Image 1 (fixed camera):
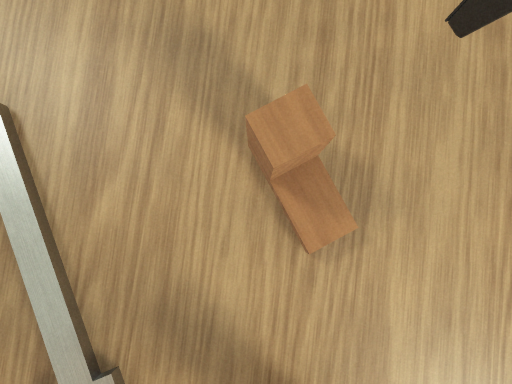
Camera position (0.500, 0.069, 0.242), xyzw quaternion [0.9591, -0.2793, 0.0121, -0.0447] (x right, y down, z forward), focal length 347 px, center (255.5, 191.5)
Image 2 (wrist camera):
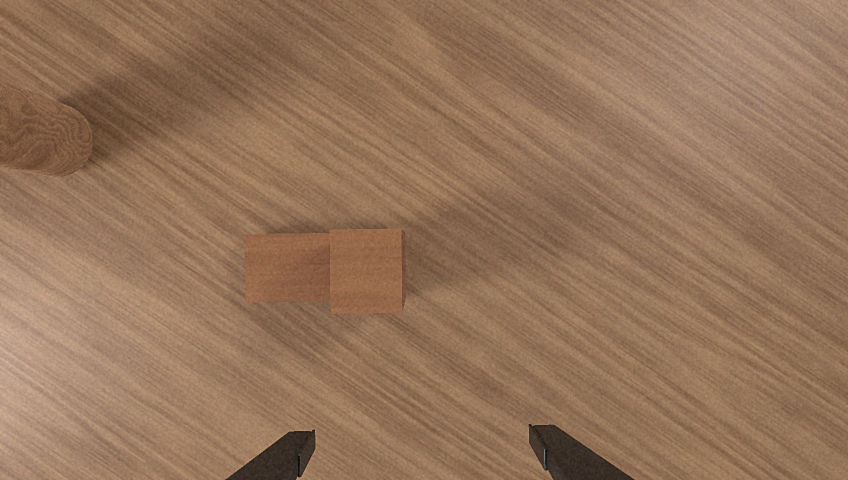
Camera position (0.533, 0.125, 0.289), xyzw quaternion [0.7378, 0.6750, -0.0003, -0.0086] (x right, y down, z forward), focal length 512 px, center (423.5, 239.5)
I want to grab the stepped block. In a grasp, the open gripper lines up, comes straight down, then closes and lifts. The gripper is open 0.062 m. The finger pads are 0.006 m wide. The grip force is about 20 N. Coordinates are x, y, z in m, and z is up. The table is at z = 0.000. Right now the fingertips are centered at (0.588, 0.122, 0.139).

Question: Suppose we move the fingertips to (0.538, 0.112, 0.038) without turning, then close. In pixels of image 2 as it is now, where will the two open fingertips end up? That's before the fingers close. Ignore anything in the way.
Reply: (329, 260) and (456, 258)

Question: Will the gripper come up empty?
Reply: No

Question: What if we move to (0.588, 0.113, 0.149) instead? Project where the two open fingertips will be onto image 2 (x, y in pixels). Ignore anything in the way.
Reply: (277, 454) and (505, 448)
